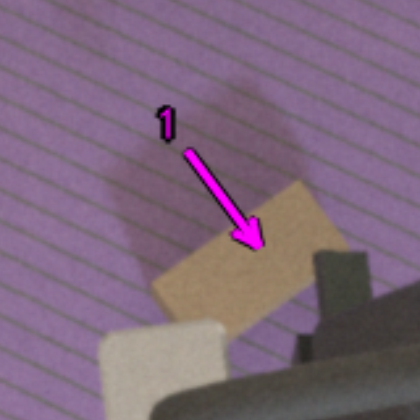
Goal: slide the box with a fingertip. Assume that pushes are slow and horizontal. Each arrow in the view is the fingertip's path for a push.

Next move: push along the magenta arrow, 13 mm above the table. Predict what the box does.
It slides, and turns clockwise by about 30° (seen from above).
